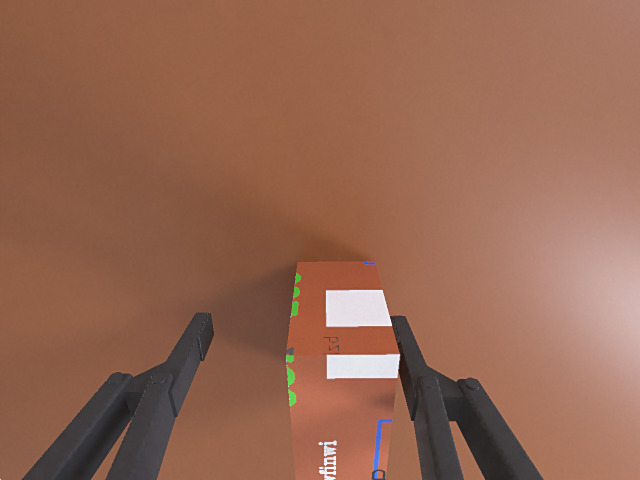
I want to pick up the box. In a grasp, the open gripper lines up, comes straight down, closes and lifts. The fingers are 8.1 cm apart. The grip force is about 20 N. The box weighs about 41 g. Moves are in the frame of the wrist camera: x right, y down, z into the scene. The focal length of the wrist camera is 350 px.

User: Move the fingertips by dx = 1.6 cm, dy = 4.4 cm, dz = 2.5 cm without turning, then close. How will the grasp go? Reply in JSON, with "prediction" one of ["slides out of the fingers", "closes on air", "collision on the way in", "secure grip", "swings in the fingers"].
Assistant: {"prediction": "secure grip"}
